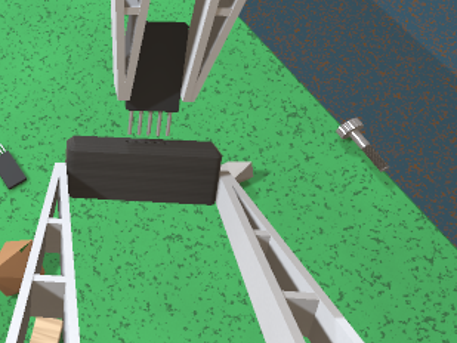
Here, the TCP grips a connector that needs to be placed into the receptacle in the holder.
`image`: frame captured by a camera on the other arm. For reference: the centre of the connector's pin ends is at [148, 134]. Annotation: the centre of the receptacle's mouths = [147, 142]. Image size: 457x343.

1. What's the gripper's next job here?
It's lined up and straight, so slide it straight in.
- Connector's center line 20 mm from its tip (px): [156, 64]
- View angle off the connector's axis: 69°
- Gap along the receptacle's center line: 2 mm
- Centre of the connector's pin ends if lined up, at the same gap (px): [147, 134]
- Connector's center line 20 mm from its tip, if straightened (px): [156, 64]
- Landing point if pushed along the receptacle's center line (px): [147, 142]
